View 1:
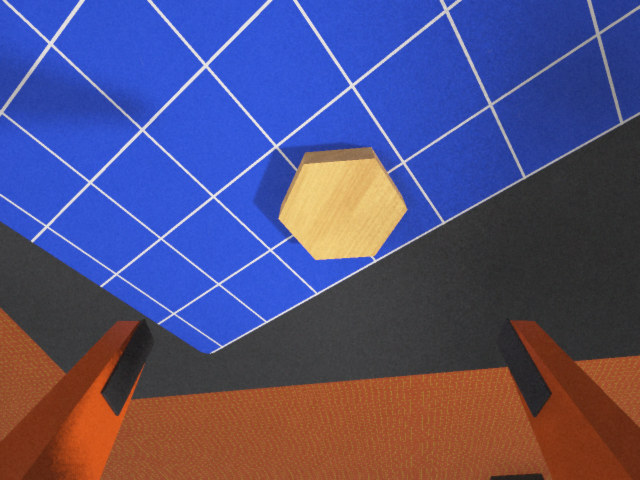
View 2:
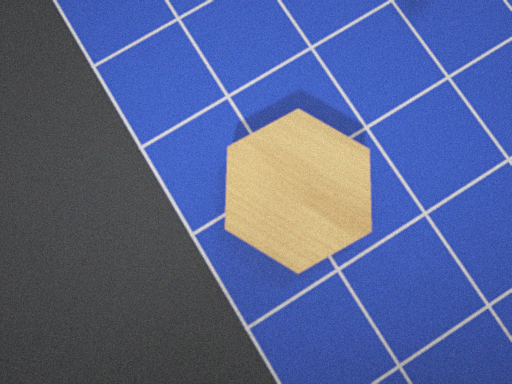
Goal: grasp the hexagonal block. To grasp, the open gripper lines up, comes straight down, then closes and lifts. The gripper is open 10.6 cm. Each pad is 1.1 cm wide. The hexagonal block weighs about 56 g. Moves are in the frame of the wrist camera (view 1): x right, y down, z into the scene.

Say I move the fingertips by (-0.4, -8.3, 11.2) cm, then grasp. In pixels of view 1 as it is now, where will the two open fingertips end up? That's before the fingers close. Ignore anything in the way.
(232, 153) and (400, 151)

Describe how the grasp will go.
A finger catches its edge, and pushes it aside.

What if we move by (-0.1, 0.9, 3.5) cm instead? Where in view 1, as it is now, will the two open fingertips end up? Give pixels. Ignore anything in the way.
(191, 329) and (453, 329)

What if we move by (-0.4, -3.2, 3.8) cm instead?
(184, 229) and (441, 228)
